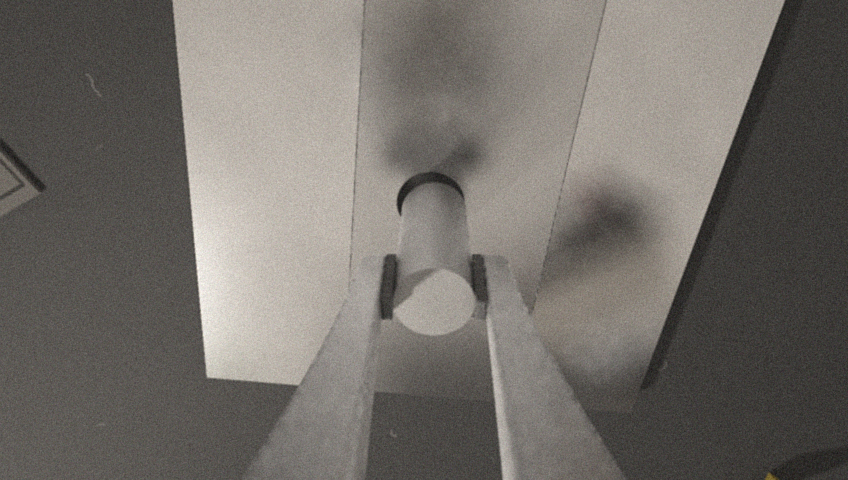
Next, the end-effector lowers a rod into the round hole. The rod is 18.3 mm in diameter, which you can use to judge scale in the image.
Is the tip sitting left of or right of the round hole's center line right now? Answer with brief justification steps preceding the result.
Tip at (434, 211), round hole at (430, 203)
Gap along the axis ≈ 2.1 mm
Pushed straight in, it lands at (434, 208)
Its miss has a component of 3.5 px right
Scale that way ≈ 3.5 px/mm
Offset = 3.5 / 3.5 = 1.0 mm
Answer: right

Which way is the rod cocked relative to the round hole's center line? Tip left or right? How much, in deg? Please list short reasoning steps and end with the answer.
Tip at (434, 211)
30 mm back along its center line: (434, 268)
If it were straight, that would be at (434, 268)
The difference has a component of 0.0 px right
At about 4.13 px/mm, that's 0.0 / 4.13 = 0.0 mm
Its back end leans asin(0.0 / 30) = 0° that way
Answer: 0°

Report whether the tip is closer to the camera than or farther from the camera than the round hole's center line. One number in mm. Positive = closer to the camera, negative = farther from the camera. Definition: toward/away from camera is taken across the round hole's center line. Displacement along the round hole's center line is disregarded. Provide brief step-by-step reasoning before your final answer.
Tip at (434, 211), round hole at (430, 203)
Gap along the axis ≈ 2.1 mm
Pushed straight in, it lands at (434, 208)
Its miss has a component of 5.0 px farther from the camera
Scale that way ≈ 3.13 px/mm
Offset = 5.0 / 3.13 = 1.6 mm
Answer: -1.6

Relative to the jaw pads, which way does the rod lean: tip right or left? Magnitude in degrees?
0°
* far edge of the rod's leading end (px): (433, 239)
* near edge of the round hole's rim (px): (430, 171)
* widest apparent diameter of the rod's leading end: 64 px
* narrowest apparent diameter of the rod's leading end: 57 px
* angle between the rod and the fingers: 0°
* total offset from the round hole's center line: 1.9 mm
